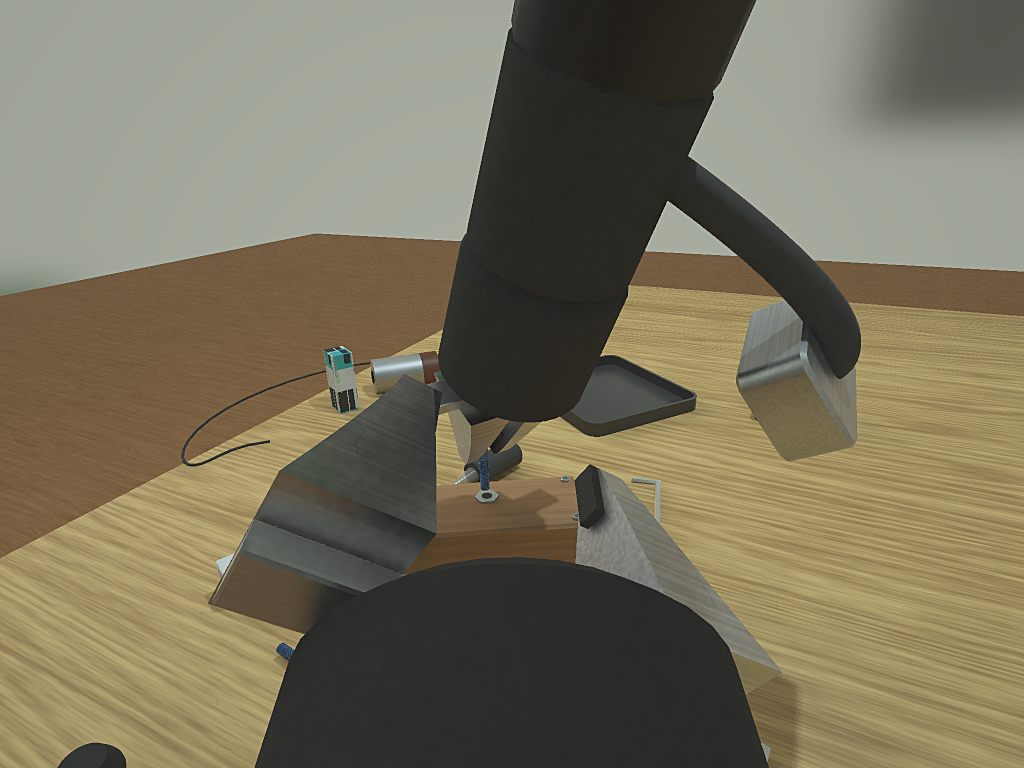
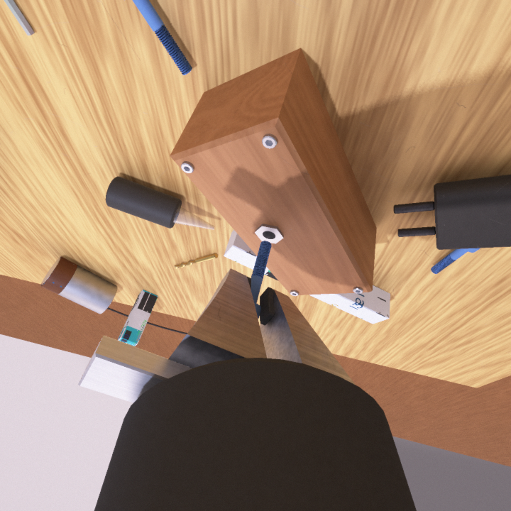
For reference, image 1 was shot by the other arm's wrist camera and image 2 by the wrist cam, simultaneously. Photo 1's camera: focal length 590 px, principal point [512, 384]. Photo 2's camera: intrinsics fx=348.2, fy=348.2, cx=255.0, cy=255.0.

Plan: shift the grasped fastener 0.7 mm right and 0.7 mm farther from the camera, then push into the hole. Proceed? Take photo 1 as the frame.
Not yet. That move goes the wrong way. Move the grasped fastener 0.7 mm right and 0.7 mm closer to the camera. Then slide it straight in.
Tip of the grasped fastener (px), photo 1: [485, 488]
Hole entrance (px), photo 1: [486, 495]
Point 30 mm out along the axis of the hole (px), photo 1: [484, 445]
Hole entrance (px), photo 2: [269, 235]
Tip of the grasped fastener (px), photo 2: [266, 243]
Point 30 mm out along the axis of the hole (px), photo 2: [252, 295]
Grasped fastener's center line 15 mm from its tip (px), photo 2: [258, 273]
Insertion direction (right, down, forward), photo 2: [0.23, -0.82, 0.52]
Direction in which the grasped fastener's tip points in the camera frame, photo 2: [0.23, -0.82, 0.52]
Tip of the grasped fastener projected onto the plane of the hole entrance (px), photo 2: [268, 236]
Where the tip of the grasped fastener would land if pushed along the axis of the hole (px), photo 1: [485, 494]
